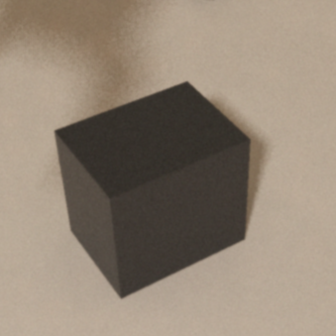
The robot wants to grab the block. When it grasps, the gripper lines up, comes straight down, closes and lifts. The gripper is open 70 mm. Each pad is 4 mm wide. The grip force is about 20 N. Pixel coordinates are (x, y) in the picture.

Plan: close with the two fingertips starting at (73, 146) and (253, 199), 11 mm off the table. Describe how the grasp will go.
It slips out as the fingers close.
